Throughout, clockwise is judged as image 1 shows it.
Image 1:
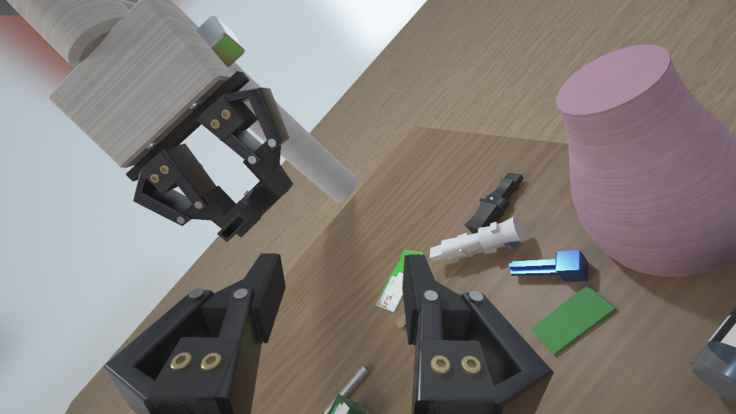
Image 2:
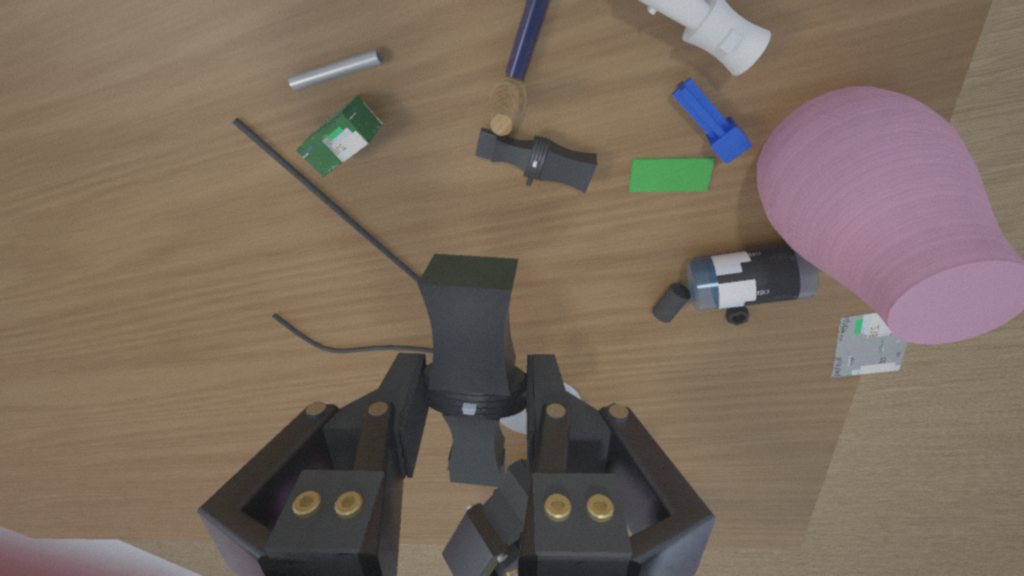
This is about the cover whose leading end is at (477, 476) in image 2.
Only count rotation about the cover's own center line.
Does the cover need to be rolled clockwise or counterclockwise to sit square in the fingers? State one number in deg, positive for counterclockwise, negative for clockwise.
-5

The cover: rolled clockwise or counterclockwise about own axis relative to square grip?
Counterclockwise

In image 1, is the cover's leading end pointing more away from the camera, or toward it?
Toward
